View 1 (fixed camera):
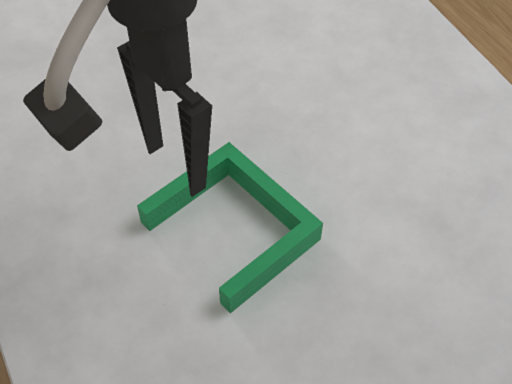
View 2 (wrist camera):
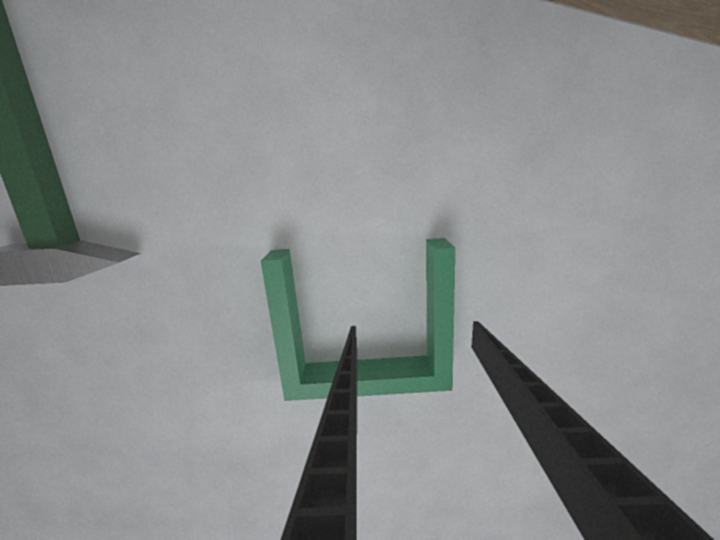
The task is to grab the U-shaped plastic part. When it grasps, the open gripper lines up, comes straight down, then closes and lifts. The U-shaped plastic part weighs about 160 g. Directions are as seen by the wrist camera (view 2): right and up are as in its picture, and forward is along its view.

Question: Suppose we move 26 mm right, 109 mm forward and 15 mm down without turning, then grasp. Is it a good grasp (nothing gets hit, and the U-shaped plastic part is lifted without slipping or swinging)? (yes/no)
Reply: yes
